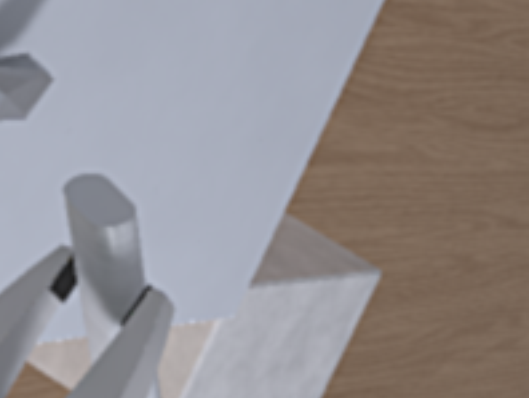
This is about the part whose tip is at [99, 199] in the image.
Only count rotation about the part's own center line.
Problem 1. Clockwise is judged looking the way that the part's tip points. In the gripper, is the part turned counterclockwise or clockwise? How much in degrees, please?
Counterclockwise, 18 degrees
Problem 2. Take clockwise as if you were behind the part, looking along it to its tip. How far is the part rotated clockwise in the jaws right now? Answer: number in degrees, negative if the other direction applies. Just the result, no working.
-18
